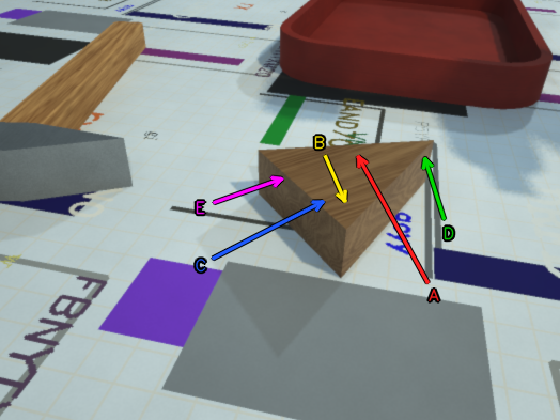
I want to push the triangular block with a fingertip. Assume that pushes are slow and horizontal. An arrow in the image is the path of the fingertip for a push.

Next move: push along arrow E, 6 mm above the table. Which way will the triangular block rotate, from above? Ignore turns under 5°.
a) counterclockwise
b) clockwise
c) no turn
b
